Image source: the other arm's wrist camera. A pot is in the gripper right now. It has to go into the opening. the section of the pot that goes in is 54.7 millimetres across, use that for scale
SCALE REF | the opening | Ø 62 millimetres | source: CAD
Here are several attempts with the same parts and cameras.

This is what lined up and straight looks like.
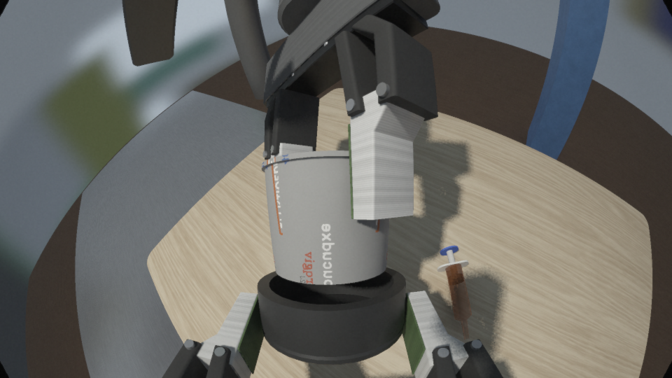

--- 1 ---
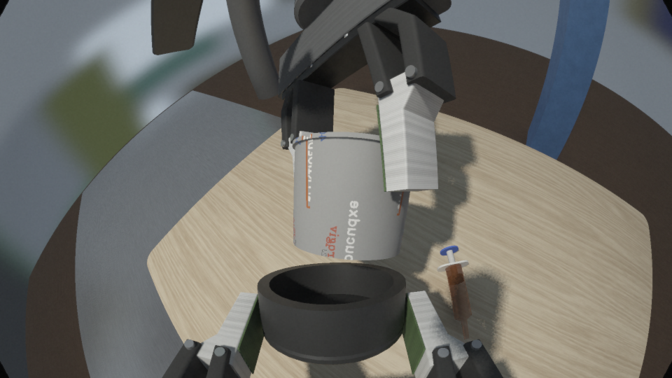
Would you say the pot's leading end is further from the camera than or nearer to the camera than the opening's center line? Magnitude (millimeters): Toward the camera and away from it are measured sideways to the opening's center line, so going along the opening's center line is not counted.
further, 6 mm

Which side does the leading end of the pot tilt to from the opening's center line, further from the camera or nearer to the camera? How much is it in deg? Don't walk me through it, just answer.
further, 2°
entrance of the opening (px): [331, 279]
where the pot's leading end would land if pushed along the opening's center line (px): [347, 275]

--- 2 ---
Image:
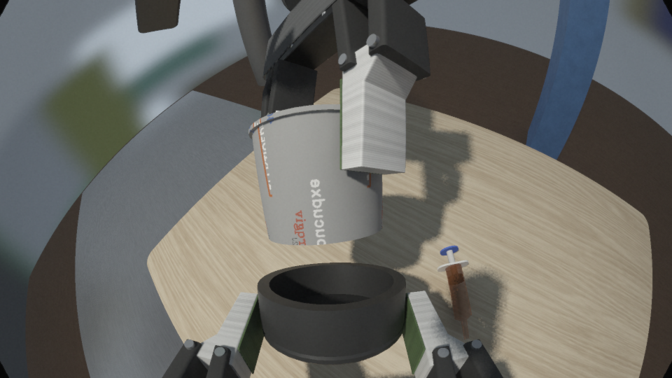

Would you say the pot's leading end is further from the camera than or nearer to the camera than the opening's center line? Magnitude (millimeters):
nearer, 2 mm

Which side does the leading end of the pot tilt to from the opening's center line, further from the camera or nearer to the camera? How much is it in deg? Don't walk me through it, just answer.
further, 4°
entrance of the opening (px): [331, 279]
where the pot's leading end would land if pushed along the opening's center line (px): [327, 280]

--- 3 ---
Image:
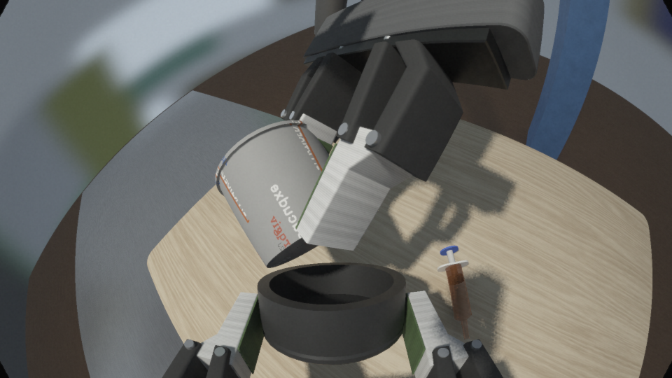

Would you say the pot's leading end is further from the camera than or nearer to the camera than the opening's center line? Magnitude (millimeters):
further, 2 mm

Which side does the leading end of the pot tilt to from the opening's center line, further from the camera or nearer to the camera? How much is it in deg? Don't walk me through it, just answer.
nearer, 17°
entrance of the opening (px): [331, 279]
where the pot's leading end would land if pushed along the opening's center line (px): [316, 279]

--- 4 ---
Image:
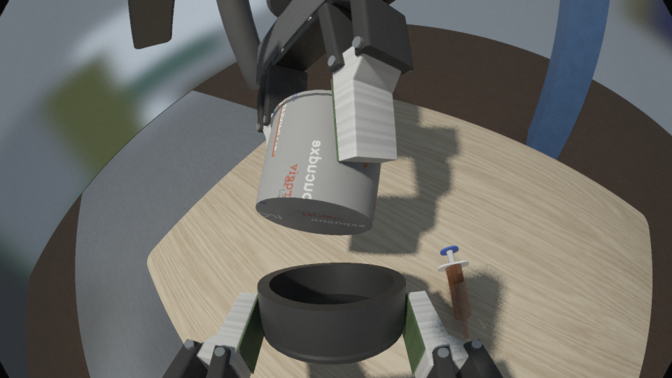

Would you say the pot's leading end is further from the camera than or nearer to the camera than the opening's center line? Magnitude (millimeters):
nearer, 6 mm

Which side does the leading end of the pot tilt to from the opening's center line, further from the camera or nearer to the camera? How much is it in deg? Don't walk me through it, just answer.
nearer, 20°
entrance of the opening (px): [331, 279]
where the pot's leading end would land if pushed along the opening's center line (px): [316, 284]

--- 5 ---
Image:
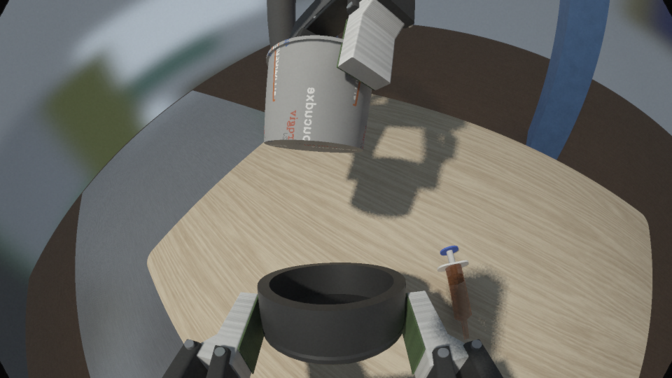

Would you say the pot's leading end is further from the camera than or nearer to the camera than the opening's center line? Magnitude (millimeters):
further, 12 mm

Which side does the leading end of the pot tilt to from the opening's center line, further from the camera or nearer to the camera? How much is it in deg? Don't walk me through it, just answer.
further, 8°
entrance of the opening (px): [331, 279]
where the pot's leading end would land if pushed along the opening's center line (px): [317, 273]

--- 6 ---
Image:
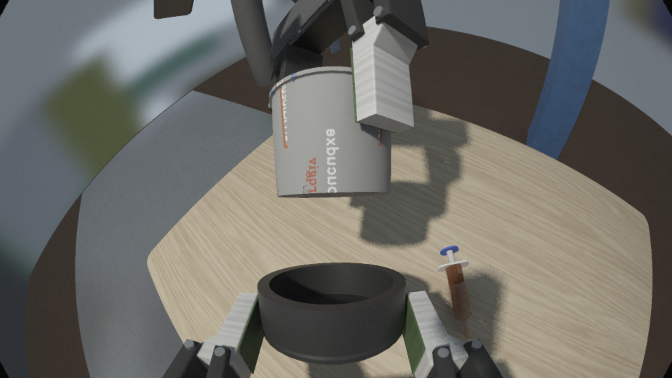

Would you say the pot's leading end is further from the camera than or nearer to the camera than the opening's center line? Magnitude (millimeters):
nearer, 1 mm

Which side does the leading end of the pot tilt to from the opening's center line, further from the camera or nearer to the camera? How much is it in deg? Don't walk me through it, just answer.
0°
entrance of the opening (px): [331, 279]
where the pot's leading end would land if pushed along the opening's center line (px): [336, 280]

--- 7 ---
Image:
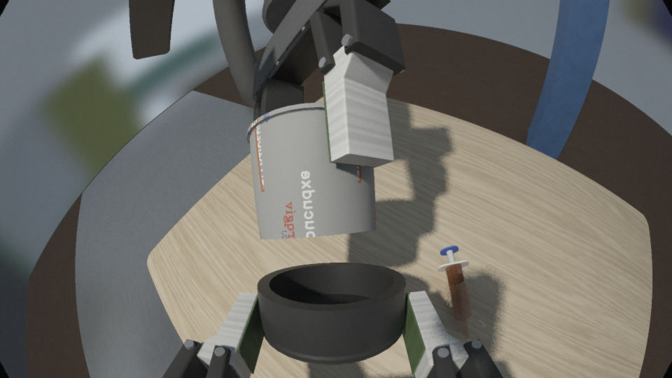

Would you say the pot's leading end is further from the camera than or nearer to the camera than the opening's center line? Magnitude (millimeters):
nearer, 4 mm

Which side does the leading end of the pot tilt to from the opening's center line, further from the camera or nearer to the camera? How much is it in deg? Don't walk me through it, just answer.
nearer, 6°
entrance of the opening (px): [331, 279]
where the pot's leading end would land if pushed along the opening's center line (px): [320, 282]
